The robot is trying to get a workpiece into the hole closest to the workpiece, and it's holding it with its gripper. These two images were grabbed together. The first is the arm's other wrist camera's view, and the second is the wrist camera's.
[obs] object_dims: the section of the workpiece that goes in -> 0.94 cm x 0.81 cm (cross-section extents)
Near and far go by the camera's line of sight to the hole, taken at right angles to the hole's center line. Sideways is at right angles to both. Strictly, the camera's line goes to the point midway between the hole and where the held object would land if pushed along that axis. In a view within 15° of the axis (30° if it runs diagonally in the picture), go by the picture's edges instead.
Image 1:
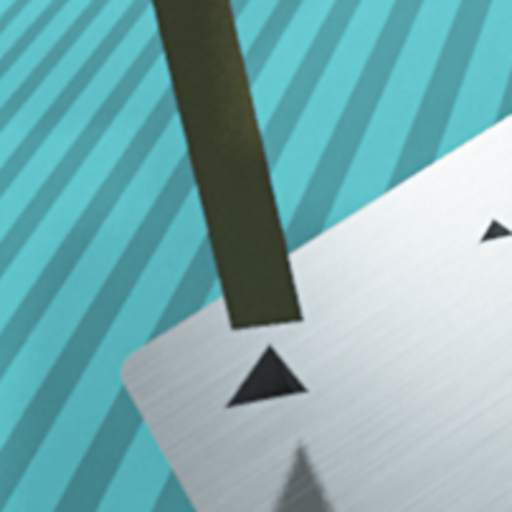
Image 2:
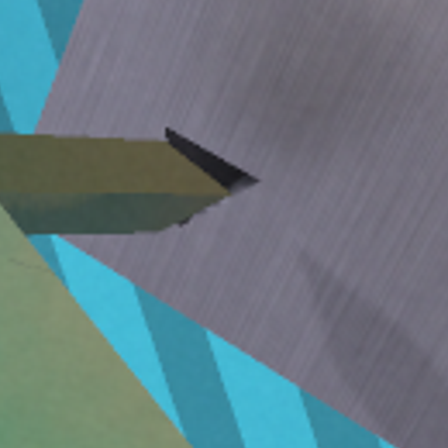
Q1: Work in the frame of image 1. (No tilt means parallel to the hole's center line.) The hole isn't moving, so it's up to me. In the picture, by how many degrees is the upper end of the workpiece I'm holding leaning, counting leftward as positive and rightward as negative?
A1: -11°
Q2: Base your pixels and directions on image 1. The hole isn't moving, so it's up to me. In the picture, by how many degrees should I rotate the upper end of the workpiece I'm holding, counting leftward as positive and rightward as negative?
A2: 11°
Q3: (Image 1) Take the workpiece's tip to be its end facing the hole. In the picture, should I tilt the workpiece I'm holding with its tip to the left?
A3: No
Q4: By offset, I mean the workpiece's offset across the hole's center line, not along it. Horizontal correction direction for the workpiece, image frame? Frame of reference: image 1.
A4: left
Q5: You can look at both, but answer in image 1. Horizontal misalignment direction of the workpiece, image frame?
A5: right
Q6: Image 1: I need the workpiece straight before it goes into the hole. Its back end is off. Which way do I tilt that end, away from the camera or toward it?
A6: Toward the camera.
